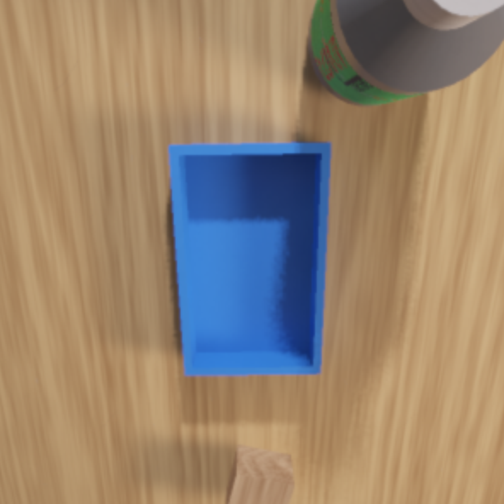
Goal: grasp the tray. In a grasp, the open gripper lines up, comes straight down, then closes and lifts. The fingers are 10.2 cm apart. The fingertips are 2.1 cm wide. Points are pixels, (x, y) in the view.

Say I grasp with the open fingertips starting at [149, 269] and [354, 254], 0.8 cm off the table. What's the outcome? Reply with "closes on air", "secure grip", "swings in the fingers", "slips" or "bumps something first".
secure grip
